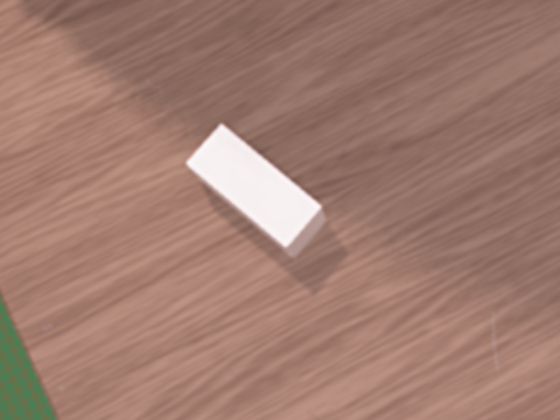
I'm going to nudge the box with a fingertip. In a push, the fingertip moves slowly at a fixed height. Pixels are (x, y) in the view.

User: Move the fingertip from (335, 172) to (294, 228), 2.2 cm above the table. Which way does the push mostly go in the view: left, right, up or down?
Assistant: down

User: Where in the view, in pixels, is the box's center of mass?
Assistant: (258, 192)

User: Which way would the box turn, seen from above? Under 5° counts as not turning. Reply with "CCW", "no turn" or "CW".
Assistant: CW
